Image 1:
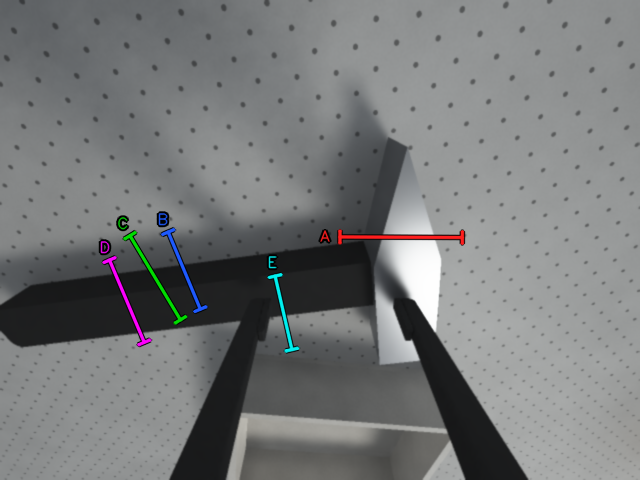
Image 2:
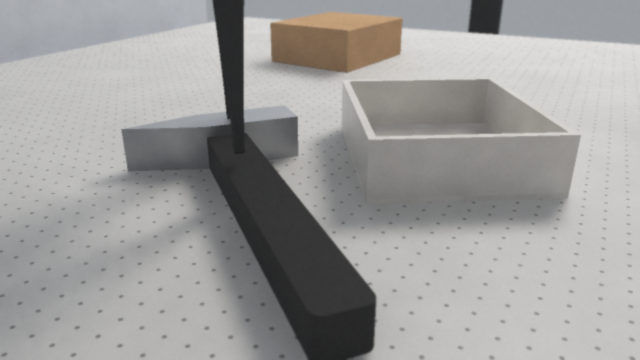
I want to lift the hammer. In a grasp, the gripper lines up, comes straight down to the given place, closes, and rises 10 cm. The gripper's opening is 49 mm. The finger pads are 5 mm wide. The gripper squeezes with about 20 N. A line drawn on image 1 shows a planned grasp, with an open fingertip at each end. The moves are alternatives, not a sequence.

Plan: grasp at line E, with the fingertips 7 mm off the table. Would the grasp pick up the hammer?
No.

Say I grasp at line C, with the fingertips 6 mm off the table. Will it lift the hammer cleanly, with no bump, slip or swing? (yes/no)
no

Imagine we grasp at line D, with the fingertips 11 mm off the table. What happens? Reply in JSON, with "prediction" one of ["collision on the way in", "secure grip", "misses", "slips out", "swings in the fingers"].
{"prediction": "swings in the fingers"}
